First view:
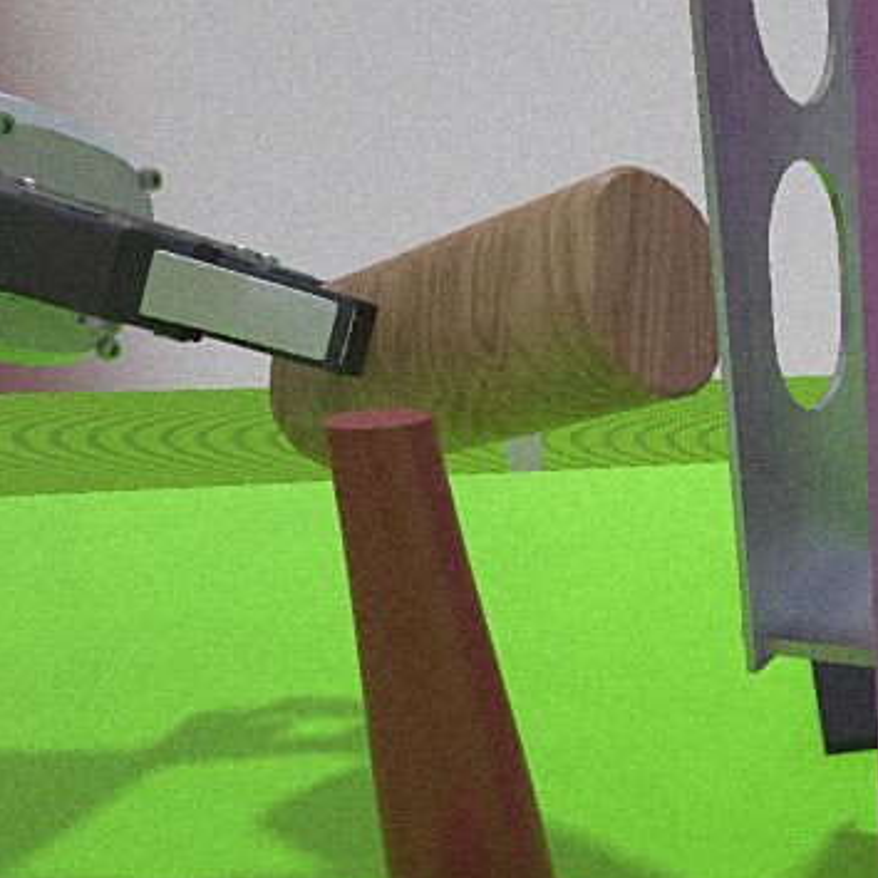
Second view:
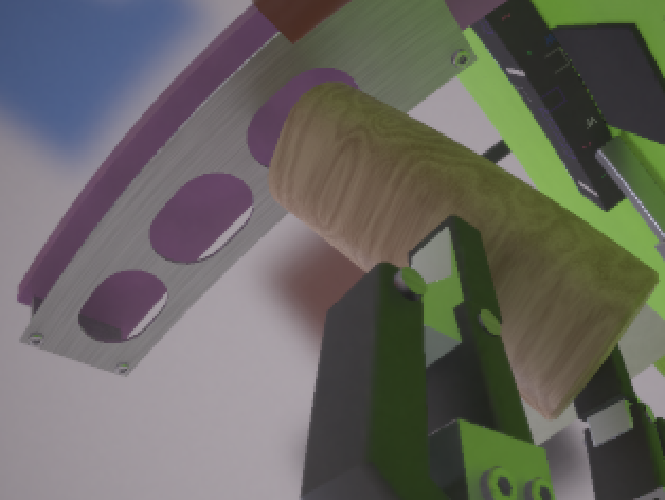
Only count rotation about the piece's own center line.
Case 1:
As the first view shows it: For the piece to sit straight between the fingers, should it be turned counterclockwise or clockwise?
counterclockwise
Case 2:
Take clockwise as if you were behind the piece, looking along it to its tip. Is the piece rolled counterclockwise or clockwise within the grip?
counterclockwise
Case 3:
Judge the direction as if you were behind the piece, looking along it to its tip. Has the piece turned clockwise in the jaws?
no
